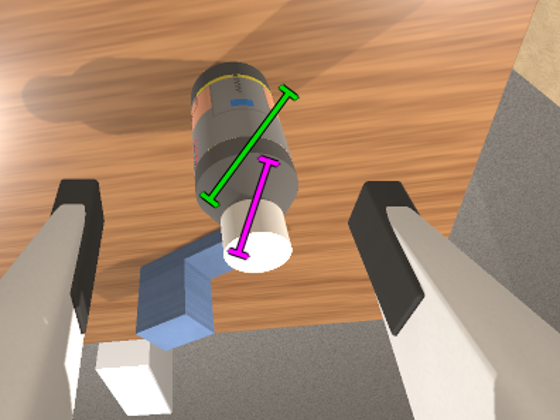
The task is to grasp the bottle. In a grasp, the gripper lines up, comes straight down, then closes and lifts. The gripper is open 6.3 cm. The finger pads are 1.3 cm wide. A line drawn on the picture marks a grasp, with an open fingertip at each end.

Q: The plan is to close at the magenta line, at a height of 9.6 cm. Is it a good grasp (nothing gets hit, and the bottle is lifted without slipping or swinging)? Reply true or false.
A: true
